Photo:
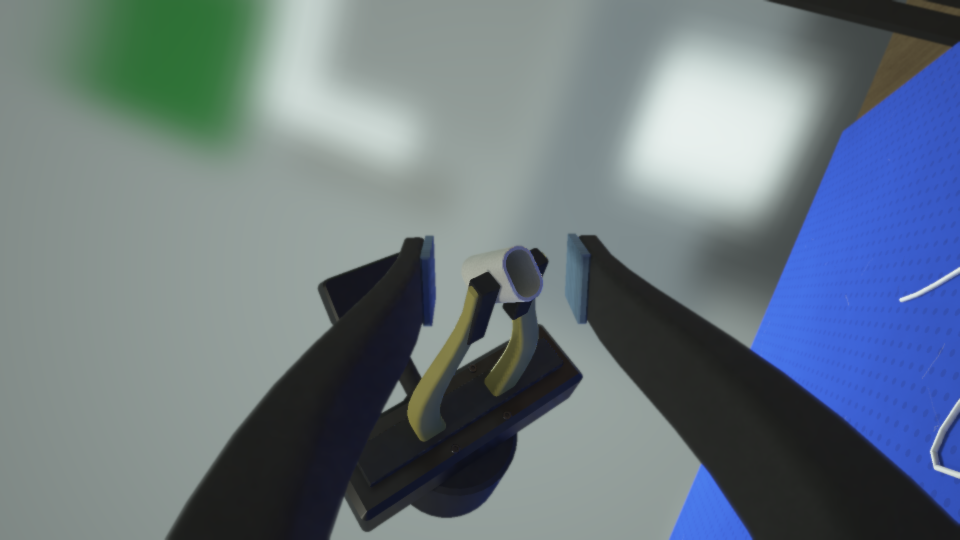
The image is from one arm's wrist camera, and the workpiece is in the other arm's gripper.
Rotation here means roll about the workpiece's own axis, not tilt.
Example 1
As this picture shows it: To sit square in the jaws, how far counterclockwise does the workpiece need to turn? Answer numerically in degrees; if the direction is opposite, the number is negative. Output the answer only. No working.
-2.5
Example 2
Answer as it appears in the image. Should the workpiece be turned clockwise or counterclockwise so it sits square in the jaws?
Clockwise
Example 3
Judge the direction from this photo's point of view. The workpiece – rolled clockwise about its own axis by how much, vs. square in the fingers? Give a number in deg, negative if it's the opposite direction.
-2.5
